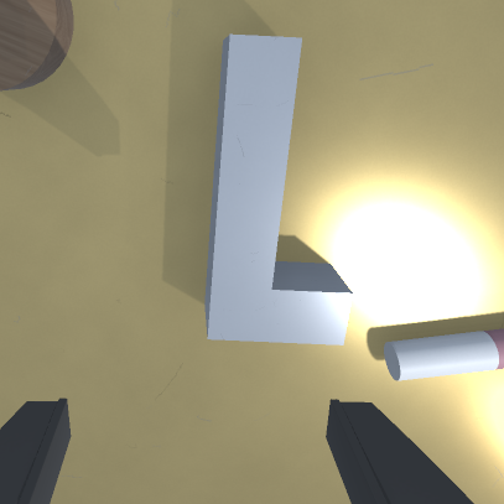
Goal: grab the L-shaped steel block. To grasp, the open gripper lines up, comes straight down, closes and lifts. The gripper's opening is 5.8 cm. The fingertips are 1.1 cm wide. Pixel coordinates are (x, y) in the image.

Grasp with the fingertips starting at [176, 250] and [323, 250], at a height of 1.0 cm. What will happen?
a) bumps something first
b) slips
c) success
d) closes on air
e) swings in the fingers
c
